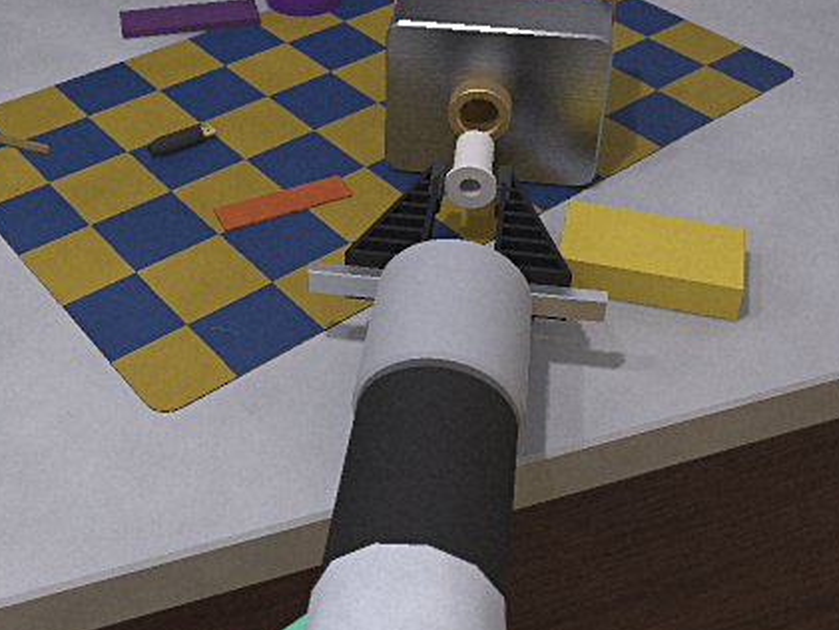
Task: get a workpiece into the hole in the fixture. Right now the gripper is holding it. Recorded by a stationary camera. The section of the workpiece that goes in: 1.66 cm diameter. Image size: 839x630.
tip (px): (475, 145)
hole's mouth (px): (478, 117)
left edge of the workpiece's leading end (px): (456, 143)
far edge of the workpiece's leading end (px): (473, 160)
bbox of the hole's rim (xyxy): [458, 99, 499, 134]
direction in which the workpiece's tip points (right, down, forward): [0.14, -0.64, 0.75]
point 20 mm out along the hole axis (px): (475, 141)
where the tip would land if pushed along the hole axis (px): (477, 127)
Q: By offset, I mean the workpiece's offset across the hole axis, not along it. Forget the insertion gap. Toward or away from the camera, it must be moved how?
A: Toward the camera
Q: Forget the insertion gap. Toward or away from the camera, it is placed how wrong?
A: Too far away from the camera
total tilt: 3°
